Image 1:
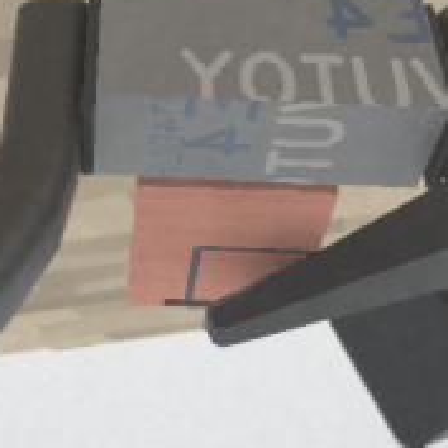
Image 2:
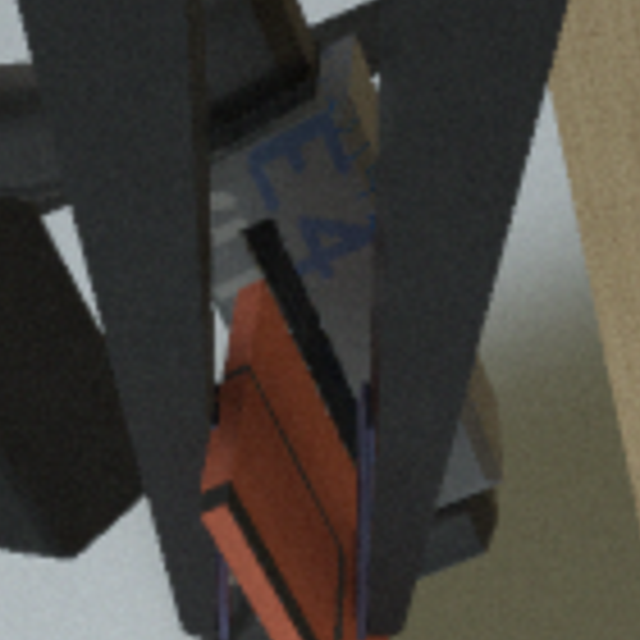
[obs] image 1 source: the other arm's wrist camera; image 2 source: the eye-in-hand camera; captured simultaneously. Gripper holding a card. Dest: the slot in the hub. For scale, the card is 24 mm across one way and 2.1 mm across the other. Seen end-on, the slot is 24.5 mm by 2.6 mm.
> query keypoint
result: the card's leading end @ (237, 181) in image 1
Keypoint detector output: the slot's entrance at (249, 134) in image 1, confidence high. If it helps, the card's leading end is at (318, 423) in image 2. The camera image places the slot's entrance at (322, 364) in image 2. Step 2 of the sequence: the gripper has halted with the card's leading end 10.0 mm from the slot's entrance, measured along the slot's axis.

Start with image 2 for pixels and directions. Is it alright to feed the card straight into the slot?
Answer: Yes. It's lined up and straight, so push it straight in.

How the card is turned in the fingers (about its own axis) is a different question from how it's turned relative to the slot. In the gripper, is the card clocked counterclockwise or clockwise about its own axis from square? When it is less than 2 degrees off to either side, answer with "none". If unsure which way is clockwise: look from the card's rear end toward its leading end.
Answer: Counterclockwise

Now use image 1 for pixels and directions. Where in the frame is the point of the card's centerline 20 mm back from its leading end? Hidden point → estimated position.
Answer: (220, 260)

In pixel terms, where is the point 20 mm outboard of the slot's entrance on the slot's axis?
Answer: (229, 223)

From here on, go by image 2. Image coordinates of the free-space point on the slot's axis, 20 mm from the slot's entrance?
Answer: (311, 485)

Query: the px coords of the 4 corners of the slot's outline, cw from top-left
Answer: (242, 232), (271, 217), (392, 480), (366, 491)

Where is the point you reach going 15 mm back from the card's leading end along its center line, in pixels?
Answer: (310, 522)

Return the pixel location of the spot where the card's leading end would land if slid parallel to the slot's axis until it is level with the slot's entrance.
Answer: (323, 365)

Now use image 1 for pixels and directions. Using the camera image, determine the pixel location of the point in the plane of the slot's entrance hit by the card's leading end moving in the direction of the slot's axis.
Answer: (247, 134)

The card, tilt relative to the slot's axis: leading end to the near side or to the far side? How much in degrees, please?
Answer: 0 degrees
